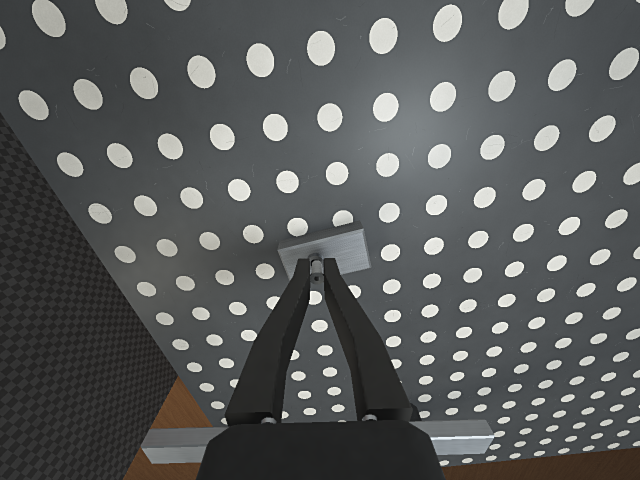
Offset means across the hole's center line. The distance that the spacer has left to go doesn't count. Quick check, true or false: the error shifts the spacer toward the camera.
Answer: True
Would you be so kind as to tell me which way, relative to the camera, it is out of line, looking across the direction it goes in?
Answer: Toward the camera
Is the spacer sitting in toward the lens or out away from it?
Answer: in
